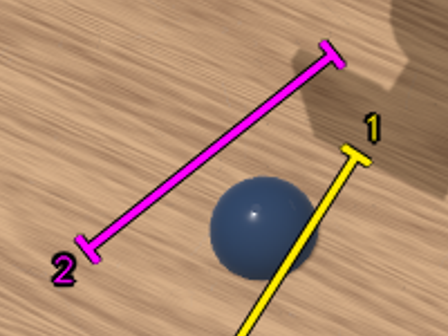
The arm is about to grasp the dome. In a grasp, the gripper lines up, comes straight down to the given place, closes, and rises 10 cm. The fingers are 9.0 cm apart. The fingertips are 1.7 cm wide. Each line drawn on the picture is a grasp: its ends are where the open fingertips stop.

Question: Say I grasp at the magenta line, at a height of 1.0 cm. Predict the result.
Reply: The fingers miss it, and close on air.
